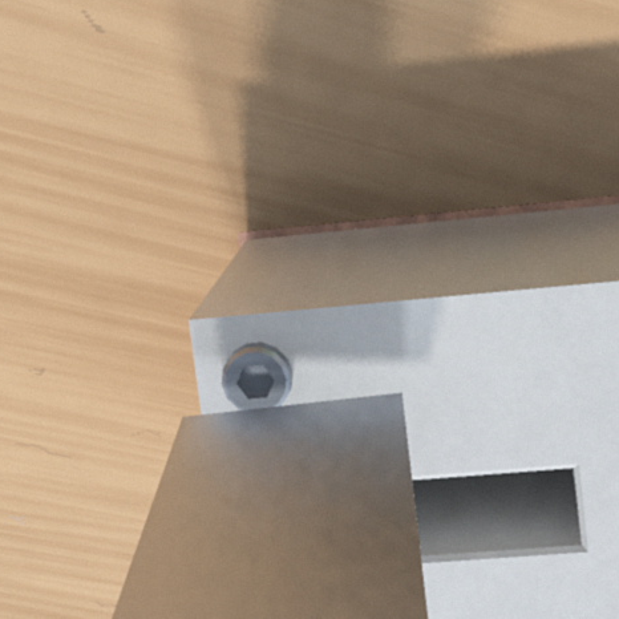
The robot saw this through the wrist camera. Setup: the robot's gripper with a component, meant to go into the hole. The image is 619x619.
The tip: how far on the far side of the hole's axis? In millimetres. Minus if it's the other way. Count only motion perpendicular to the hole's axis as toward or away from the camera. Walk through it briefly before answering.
Tip at x=296, y=442, hole at x=469, y=516
Gap along the axis ≈ 6.9 mm
Pushed straight in, it lands at x=306, y=415
Its miss has a component of 64.0 px closer to the camera
Scale that way ≈ 10.99 px/mm
Offset = 64.0 / 10.99 = 5.8 mm
Answer: -5.8

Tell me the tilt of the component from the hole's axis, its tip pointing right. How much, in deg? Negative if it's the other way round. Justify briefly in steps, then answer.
Tip at x=296, y=442
30 mm back along its center line: x=282, y=582
If it were straight, that would be at x=240, y=596
The difference has a component of 38.8 px right
At about 15.42 px/mm, that's 38.8 / 15.42 = 2.5 mm
Its back end leans asin(2.5 / 30) = 5° that way, so its tip points left
Answer: -5

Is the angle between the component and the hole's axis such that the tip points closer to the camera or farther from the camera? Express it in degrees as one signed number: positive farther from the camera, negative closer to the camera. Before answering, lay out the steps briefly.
If it were straight, the component would be seen about 20° from end-on
It's seen about 17° from end-on
Its back end leans 20 - 17 = 3° closer to the camera, so its tip points farther from the camera
Answer: +3

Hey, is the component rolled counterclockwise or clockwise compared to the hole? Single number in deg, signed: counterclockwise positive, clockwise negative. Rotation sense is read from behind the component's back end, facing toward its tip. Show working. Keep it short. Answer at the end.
Across its tip, its midline runs from x=187, y=454 to x=406, y=430
Matched to the hole, that would run from x=187, y=454 to x=406, y=430
So it's rolled about 0°
Answer: 0

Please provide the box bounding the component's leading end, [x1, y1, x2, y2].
[182, 391, 411, 492]

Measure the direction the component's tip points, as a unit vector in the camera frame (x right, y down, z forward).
[0.03, -0.12, 0.99]
